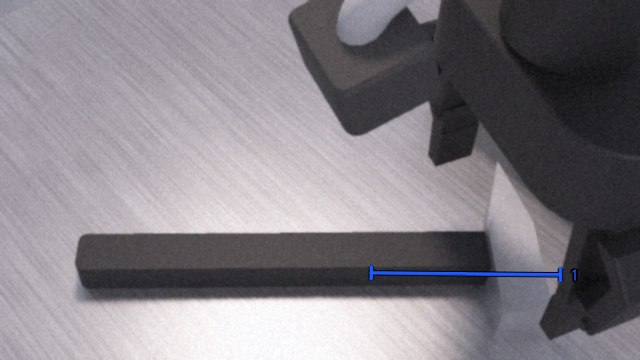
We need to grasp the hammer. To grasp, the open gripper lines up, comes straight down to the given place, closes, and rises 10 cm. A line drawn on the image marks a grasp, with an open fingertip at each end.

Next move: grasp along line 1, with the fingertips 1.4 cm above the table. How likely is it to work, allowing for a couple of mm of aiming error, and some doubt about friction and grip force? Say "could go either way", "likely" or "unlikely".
unlikely
